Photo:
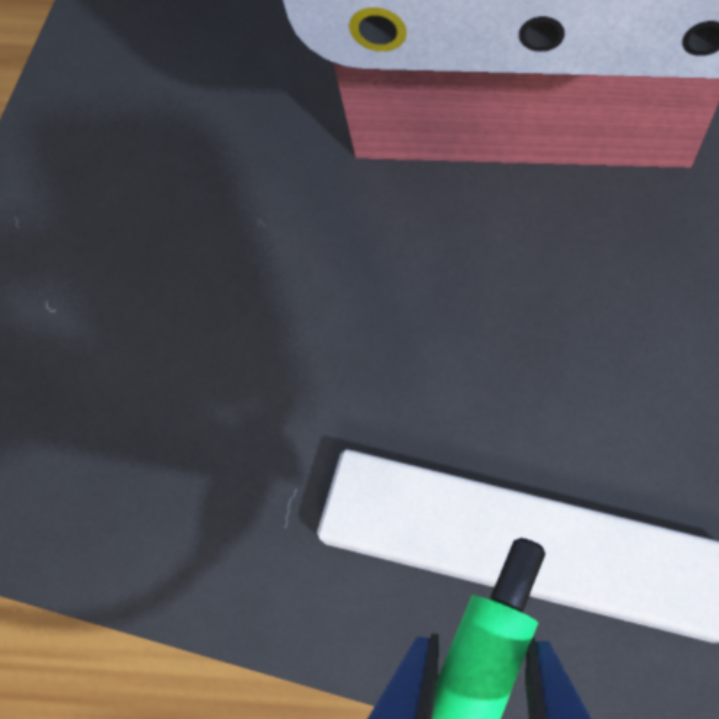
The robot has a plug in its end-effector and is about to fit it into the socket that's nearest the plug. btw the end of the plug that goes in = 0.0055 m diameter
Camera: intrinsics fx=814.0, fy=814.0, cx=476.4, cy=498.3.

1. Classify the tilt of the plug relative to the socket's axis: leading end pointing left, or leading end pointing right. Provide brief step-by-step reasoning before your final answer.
Leading end at (531, 542)
20 mm back along its center line: (481, 666)
If it were straight, that would be at (529, 676)
The difference has a component of 47.7 px left
At about 6.79 px/mm, that's 47.7 / 6.79 = 7.0 mm
Its tail end leans asin(7.0 / 20) = 20° that way, so its leading end points right
So: right

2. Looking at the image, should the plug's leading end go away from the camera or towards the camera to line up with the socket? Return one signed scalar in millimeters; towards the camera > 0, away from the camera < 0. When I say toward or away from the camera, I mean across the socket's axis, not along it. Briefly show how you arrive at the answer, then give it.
Leading end at (531, 542), socket at (541, 34)
Gap along the axis ≈ 88.5 mm
Pushed straight in, it lands at (540, 42)
Its miss has a component of 7.7 px away from the camera
Scale that way ≈ 4.38 px/mm
Offset = 7.7 / 4.38 = 1.8 mm
So: 1.8

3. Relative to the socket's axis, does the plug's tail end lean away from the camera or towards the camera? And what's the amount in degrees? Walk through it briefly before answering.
If it were straight, the plug would be seen about 81° from end-on
It's seen about 80° from end-on
Its tail end leans 81 - 80 = 1° towards the camera, so its leading end points away from the camera
So: towards, 1 degree
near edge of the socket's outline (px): (541, 21)
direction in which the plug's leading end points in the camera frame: [0.38, -0.90, 0.20]
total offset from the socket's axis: 1.8 mm
